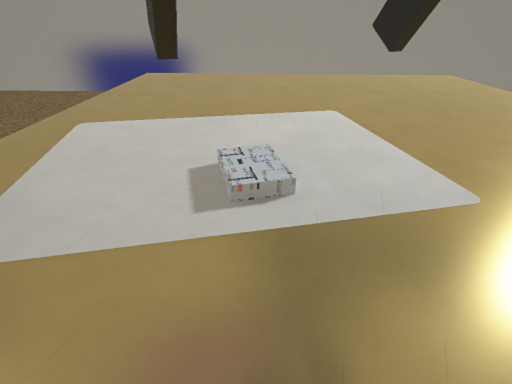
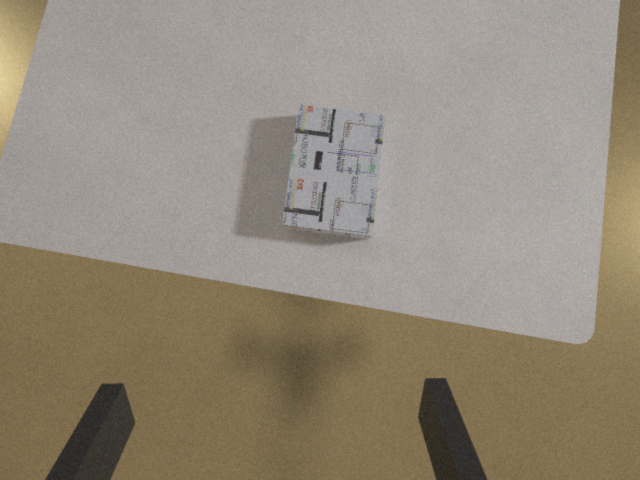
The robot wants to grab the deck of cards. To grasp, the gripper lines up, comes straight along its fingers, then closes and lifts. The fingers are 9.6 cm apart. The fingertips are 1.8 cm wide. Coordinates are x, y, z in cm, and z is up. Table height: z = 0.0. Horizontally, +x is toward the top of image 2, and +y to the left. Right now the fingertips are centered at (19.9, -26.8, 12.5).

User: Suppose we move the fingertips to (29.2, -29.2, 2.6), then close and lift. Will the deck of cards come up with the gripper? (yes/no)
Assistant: no

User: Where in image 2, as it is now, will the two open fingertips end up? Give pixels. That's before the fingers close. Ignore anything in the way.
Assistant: (253, 197) and (408, 197)

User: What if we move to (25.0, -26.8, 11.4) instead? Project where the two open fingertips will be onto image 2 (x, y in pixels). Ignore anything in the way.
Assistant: (153, 250) and (407, 248)

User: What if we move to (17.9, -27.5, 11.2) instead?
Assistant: (163, 450) and (431, 444)

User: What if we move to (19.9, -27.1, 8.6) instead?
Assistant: (180, 375) and (403, 371)

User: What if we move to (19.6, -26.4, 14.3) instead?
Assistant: (88, 427) and (423, 420)

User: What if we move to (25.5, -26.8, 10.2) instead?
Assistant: (165, 240) and (399, 239)

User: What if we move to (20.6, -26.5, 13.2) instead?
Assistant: (115, 384) and (418, 379)
